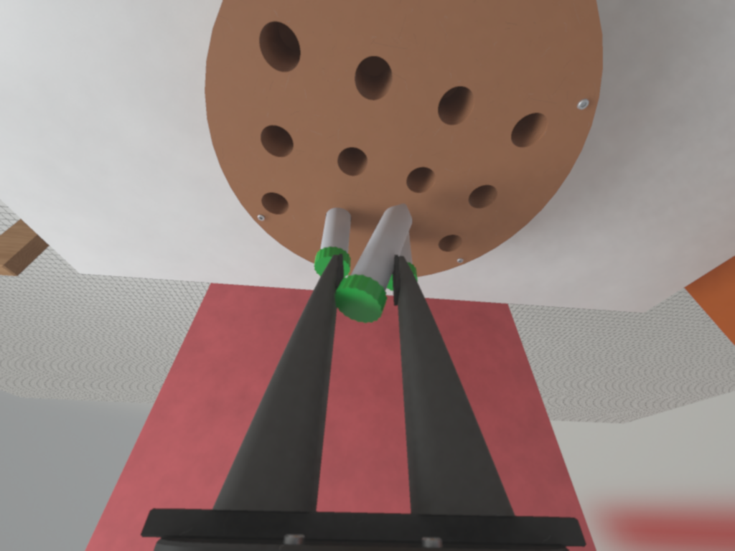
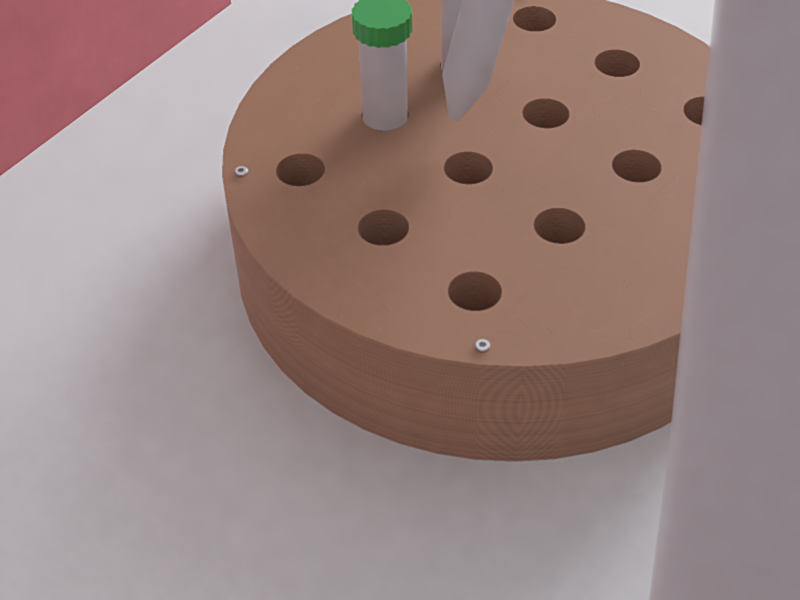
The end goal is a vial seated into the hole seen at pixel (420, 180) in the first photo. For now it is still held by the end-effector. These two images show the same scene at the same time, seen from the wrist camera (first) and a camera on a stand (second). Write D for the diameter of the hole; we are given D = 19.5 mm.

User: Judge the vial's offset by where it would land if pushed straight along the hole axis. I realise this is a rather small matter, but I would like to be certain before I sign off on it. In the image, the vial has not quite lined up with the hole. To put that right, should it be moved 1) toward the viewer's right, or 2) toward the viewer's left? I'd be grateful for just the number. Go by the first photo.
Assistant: 1

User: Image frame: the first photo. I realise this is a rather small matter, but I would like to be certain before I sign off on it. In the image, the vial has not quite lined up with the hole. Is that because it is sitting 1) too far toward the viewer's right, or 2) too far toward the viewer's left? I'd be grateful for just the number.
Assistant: 2

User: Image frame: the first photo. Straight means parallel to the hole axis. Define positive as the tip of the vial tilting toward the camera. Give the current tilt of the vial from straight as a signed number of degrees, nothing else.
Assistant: -10

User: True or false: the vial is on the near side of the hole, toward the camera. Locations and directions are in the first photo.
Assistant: False

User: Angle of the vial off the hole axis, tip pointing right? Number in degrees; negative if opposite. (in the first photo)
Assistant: +15

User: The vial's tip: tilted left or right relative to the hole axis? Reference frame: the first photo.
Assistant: right
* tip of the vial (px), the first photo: (403, 206)
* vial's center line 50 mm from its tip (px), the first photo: (382, 250)
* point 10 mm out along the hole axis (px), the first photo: (422, 189)
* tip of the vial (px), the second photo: (454, 118)
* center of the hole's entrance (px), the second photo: (468, 167)
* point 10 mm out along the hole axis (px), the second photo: (468, 148)
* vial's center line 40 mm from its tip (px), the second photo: (481, 25)
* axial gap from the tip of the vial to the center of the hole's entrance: 12.3 mm
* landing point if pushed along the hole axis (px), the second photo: (454, 141)
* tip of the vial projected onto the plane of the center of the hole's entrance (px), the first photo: (402, 195)

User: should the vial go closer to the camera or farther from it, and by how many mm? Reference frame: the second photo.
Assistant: closer to the camera, 15.5 mm

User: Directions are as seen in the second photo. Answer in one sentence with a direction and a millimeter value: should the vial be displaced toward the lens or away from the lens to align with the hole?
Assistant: It should be displaced 15.5 mm toward the lens.

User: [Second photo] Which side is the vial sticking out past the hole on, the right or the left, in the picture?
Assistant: left
